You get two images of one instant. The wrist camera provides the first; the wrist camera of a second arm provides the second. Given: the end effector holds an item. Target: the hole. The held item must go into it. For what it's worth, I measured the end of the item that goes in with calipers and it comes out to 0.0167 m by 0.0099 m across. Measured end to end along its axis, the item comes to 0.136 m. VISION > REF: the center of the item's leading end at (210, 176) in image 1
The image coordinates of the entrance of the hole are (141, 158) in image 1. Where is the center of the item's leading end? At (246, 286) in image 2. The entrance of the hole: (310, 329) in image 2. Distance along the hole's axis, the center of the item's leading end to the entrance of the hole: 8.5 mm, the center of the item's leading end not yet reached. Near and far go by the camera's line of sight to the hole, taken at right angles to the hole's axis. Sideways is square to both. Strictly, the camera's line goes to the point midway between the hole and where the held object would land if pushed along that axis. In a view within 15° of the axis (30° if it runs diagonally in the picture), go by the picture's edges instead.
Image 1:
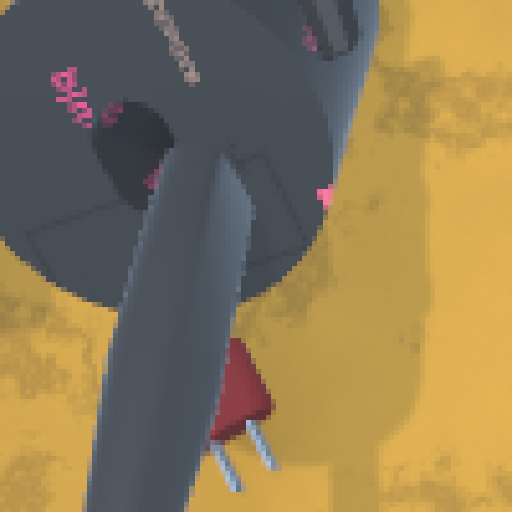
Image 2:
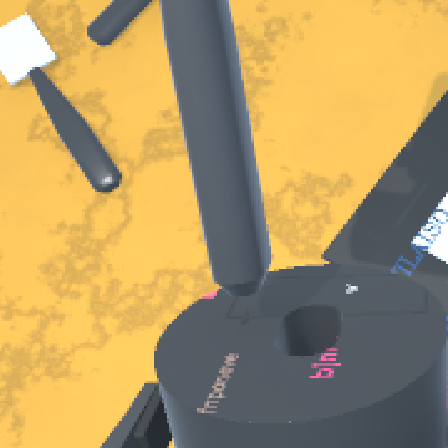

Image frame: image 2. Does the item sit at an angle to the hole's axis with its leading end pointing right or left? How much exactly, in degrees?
right, 1 degree
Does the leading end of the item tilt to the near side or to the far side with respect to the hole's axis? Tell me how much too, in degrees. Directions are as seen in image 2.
near side, 6 degrees
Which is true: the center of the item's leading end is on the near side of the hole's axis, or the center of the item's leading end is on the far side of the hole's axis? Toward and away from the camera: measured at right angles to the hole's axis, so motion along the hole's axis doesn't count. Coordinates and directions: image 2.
far side
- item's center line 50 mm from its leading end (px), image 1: (161, 389)
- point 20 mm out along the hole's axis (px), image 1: (107, 219)
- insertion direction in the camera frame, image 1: [0.05, -0.51, 0.86]
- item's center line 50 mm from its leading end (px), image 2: (199, 22)
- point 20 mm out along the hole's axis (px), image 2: (298, 239)
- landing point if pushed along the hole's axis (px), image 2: (253, 322)
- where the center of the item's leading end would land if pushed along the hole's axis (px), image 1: (221, 152)
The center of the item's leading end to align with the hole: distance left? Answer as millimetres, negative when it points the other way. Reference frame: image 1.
+10.1
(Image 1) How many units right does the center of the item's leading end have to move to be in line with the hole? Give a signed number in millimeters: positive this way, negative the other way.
-10.1
